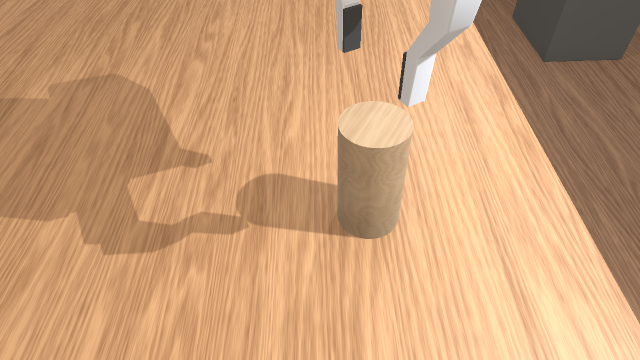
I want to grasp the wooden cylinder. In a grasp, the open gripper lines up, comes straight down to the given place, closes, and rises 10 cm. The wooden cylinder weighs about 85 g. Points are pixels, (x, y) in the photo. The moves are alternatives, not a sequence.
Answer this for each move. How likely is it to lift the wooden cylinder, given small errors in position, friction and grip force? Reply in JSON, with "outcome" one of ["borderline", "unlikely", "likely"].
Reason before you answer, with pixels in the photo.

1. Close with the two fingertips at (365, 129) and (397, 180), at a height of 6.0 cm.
Way in: clear.
The fingers overlap it by 2.6 cm from their tips.
Width at the pads: 4.5 cm
Once gripped, the pads press on it head-on.
Weight: about 85 g
Center of mass: (371, 173), 0.5 cm horizontally from the middle of where it's gripped
The pads can hold that.
Answer: {"outcome": "likely"}

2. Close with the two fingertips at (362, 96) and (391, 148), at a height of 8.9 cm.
Way in: clear.
Between the pads: nothing. They close 0.3 cm short of it.
Answer: {"outcome": "unlikely"}

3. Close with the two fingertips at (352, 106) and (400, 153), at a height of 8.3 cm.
Way in: clear.
The fingers overlap it by 0.3 cm from their tips.
Width at the pads: 4.5 cm
Once gripped, the pads press on it head-on.
Weight: about 85 g
Center of mass: (371, 173), 0.1 cm horizontally from the middle of where it's gripped
The pads can hold that.
Answer: {"outcome": "likely"}

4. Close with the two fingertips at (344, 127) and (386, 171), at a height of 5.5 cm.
Way in: a finger hits the wooden cylinder at (400, 133).
Answer: {"outcome": "unlikely"}

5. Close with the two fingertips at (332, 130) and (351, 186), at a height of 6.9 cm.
Way in: clear.
The fingers overlap it by 1.7 cm from their tips.
They meet a corner or a slope.
That's too steep for friction to hold.
Answer: {"outcome": "unlikely"}

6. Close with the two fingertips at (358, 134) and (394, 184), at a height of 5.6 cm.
Way in: clear.
The fingers overlap it by 3.0 cm from their tips.
Width at the pads: 4.5 cm
Once gripped, the pads press on it head-on.
Weight: about 85 g
Center of mass: (371, 173), 0.3 cm horizontally from the middle of where it's gripped
The pads can hold that.
Answer: {"outcome": "likely"}

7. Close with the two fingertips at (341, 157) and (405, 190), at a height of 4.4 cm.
Way in: clear.
The fingers overlap it by 4.2 cm from their tips.
Width at the pads: 4.5 cm
Once gripped, the pads press on it head-on.
Weight: about 85 g
Center of mass: (371, 173), 0.1 cm horizontally from the middle of where it's gripped
The pads can hold that.
Answer: {"outcome": "likely"}

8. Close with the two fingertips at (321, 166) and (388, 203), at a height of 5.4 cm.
Way in: clear.
The fingers overlap it by 3.3 cm from their tips.
They only catch its edge, so the first finger pushes it aside.
Answer: {"outcome": "unlikely"}
